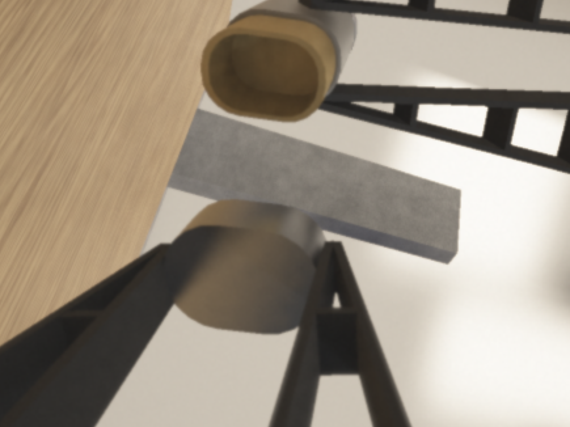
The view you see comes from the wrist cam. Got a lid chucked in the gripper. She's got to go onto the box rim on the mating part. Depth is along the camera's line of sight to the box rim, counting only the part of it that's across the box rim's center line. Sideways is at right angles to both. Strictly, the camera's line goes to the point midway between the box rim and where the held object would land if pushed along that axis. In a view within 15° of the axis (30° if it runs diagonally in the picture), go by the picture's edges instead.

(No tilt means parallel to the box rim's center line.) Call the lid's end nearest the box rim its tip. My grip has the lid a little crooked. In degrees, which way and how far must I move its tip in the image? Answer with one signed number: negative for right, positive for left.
3°
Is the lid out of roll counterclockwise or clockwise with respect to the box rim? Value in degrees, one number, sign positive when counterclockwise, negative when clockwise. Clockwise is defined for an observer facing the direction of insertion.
2
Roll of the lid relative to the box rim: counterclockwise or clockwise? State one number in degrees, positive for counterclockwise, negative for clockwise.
2
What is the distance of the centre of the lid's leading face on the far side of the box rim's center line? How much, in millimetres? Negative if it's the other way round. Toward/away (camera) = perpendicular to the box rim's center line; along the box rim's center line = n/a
30.0
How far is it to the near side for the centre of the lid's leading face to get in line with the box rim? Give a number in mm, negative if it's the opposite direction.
30.0
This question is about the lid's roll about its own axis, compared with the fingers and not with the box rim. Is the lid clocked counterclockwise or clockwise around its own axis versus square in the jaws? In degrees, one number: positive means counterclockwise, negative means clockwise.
-7
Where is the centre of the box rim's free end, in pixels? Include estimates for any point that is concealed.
[263, 76]
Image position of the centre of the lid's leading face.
[259, 251]
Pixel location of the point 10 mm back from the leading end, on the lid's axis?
[245, 274]
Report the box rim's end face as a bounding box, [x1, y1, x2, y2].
[200, 27, 325, 122]
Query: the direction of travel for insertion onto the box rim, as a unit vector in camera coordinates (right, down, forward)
[0.00, -0.44, 0.90]
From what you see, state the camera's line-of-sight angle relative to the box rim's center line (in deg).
16
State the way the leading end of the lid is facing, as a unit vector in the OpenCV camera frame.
[0.05, -0.42, 0.90]
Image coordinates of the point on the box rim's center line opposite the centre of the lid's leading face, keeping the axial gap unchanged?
[259, 80]
